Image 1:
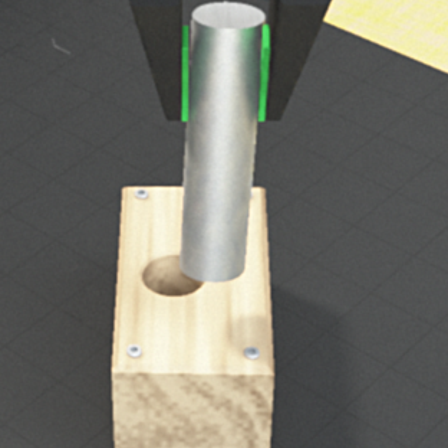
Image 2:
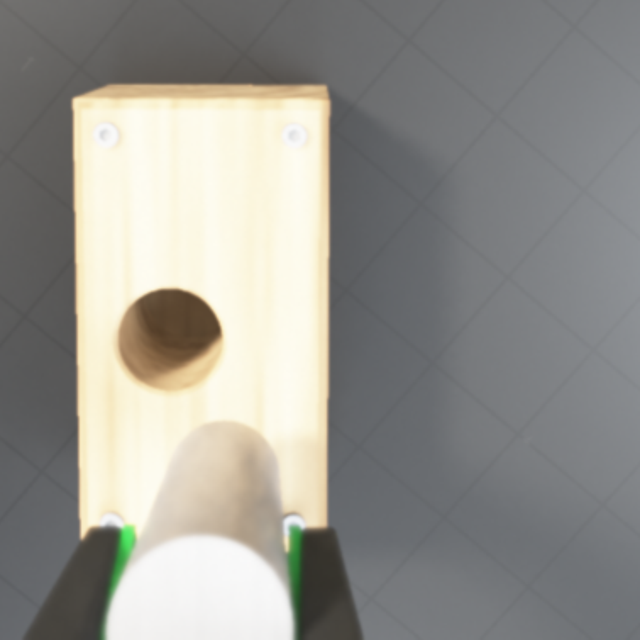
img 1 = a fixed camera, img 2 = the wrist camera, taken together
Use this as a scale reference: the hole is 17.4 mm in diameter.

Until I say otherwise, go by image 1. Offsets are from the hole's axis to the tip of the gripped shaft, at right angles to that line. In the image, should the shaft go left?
Yes

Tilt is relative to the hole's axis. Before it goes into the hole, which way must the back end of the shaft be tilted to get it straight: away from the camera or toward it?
The back end must be tilted 11° toward the camera.

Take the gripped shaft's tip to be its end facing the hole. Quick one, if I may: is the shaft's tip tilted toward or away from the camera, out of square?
Toward

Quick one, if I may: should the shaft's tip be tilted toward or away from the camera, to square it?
Away

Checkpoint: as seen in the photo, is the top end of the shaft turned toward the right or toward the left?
right

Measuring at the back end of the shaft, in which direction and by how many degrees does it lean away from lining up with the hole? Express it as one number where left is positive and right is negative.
-2°

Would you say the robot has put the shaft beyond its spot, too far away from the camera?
No

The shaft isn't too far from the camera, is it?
No, it isn't.
